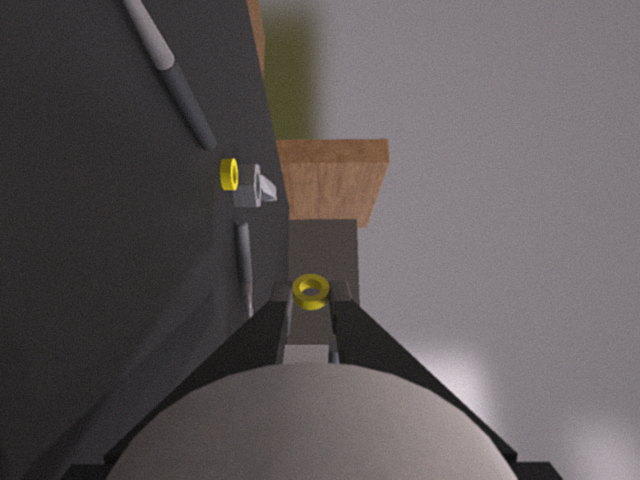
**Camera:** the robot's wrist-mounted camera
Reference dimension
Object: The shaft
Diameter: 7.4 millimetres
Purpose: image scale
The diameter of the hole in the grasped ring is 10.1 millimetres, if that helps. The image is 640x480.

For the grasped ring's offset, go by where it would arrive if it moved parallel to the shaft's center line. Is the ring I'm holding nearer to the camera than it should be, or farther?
It's farther than it should be.
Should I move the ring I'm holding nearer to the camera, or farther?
I should move it nearer.
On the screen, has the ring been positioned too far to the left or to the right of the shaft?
It has been positioned too far to the left.
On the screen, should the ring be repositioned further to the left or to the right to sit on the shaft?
It should be repositioned further to the right.
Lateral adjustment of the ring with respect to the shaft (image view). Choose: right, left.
Right
